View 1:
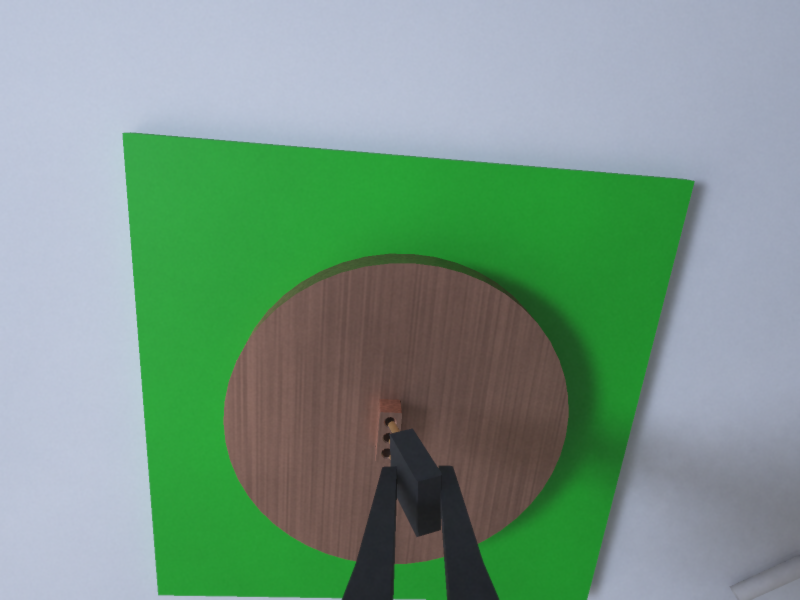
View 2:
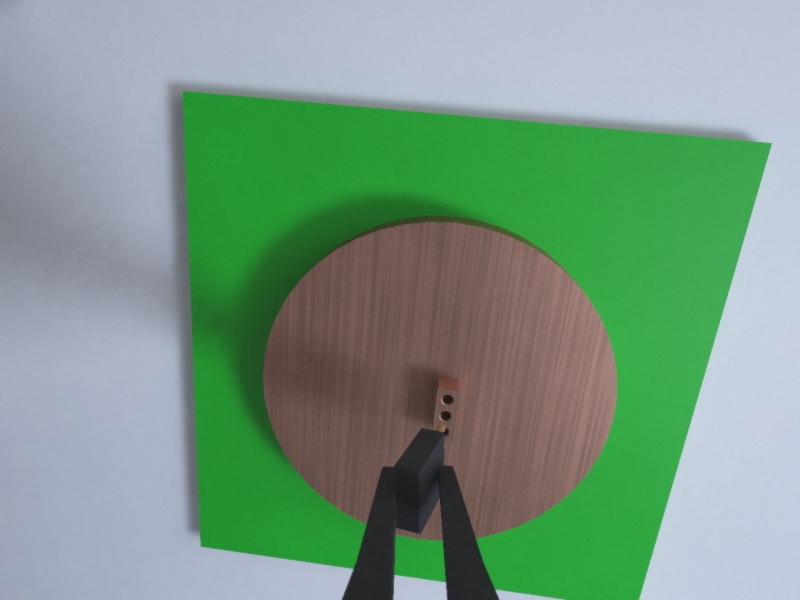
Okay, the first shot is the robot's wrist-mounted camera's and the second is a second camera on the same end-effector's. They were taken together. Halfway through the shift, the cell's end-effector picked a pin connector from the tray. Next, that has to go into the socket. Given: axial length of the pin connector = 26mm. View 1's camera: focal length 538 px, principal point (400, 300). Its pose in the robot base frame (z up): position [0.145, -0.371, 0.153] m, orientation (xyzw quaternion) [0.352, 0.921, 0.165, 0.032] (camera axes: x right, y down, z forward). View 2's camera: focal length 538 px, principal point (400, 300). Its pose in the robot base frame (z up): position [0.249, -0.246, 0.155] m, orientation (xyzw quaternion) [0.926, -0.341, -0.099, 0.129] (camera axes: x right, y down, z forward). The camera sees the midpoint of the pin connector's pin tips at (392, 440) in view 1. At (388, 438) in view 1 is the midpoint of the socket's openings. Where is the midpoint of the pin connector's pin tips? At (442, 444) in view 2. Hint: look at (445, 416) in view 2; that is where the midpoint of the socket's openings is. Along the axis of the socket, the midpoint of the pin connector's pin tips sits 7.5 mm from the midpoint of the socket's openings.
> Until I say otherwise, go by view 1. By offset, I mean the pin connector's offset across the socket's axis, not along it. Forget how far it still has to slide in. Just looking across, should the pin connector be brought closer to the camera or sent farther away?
farther away

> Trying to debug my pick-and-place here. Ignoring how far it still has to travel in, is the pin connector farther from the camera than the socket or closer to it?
Closer

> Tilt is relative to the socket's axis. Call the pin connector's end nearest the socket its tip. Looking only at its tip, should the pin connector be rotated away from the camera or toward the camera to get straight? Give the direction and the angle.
Away from the camera, 3°

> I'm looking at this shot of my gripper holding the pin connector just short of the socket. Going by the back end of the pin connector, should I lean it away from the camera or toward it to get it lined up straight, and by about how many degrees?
Toward the camera, 3°

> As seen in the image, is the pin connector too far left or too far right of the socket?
Too far right

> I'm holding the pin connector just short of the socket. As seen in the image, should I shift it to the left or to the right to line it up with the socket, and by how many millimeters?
To the left, 0.9 mm

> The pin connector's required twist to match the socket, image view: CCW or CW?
CW

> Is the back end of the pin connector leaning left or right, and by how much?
Right, 16°

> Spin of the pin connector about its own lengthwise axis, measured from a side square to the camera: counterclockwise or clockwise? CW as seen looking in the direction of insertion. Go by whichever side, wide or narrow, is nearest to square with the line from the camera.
clockwise
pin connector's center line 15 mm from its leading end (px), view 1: (412, 476)
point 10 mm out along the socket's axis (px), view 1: (390, 459)
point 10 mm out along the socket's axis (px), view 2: (444, 436)
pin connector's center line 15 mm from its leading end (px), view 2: (423, 474)
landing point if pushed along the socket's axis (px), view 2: (442, 429)
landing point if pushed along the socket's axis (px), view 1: (391, 425)
